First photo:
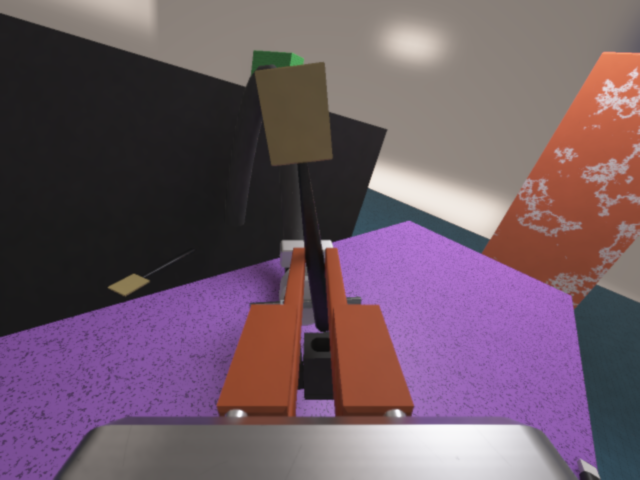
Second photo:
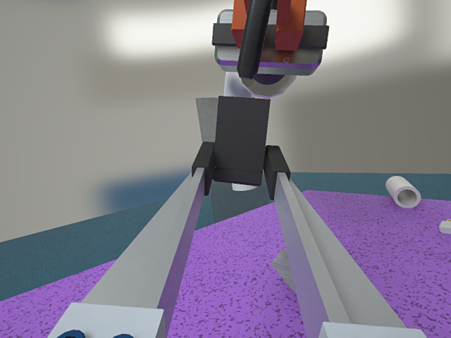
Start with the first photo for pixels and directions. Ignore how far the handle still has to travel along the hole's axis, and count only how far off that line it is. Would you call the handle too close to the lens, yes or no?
No
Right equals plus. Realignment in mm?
-1 mm
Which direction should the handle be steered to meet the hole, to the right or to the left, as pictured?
It should be steered to the left.
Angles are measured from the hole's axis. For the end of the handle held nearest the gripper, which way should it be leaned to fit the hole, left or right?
right
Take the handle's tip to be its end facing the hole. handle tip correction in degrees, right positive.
-6
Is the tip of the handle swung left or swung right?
It's swung right.
